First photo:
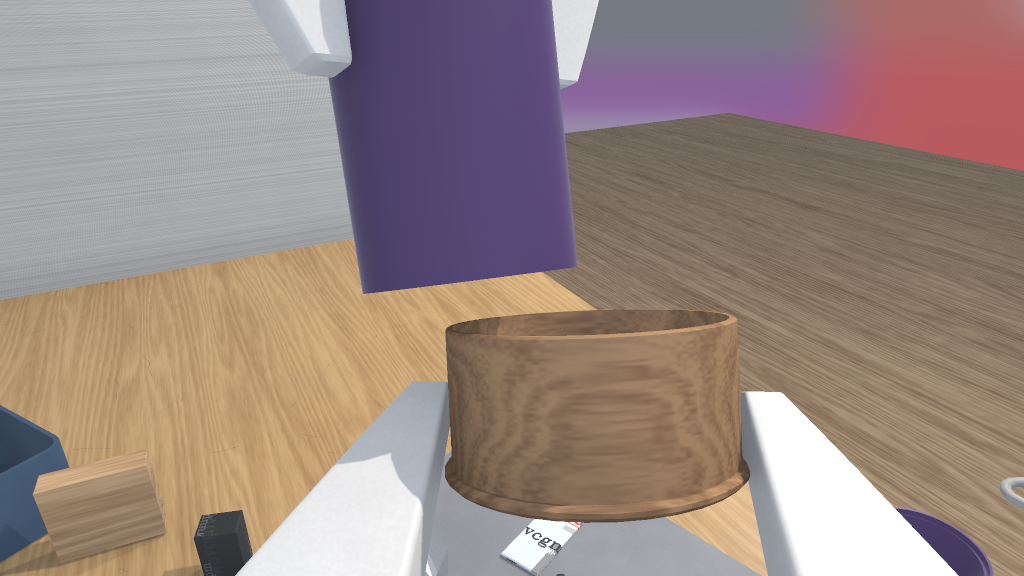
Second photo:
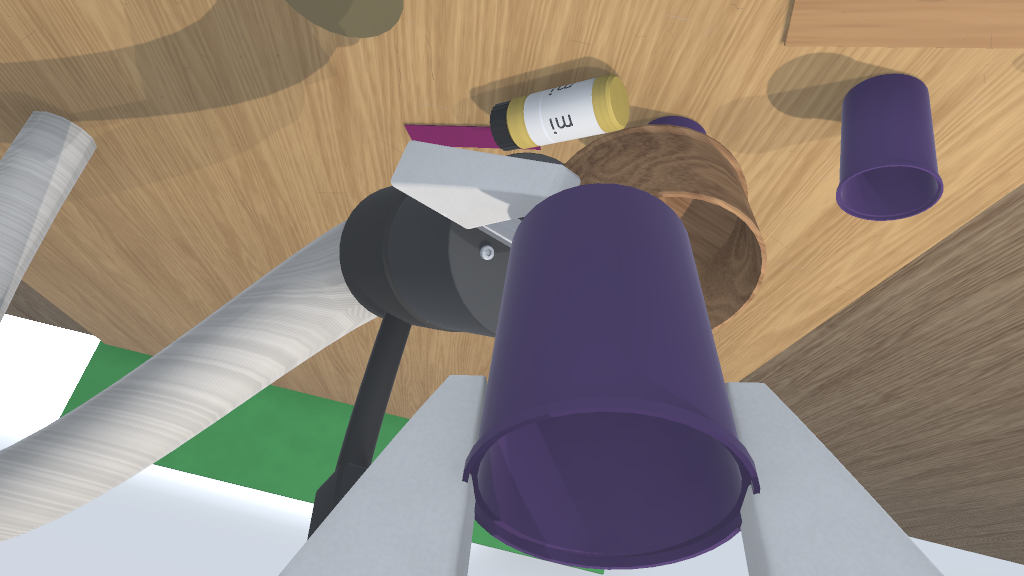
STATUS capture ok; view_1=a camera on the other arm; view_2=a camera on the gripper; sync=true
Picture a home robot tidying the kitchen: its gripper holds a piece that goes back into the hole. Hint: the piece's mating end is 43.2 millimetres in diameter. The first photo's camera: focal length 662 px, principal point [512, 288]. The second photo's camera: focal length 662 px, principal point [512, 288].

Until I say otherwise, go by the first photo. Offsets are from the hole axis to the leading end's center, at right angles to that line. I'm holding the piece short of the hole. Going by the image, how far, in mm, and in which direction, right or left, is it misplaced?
22.9 mm, left
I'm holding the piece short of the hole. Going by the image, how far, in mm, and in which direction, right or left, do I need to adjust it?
22.9 mm, right
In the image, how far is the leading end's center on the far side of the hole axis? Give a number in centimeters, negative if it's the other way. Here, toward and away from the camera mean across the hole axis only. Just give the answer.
0.15
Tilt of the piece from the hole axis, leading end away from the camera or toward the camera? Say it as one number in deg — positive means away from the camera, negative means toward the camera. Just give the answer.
-0.3
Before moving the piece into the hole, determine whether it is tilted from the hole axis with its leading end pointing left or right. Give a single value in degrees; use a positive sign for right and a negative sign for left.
4.4
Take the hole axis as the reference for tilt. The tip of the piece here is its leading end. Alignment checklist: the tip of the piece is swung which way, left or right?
right
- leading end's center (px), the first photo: [471, 280]
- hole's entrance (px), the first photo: [587, 320]
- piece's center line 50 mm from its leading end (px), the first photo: [439, 32]
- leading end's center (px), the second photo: [599, 259]
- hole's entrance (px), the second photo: [657, 279]
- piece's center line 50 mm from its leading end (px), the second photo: [604, 428]
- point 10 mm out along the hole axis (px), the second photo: [662, 305]
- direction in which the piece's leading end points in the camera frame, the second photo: [0.08, -0.66, 0.75]
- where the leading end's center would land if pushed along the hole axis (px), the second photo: [596, 235]
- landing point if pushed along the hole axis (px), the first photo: [473, 325]
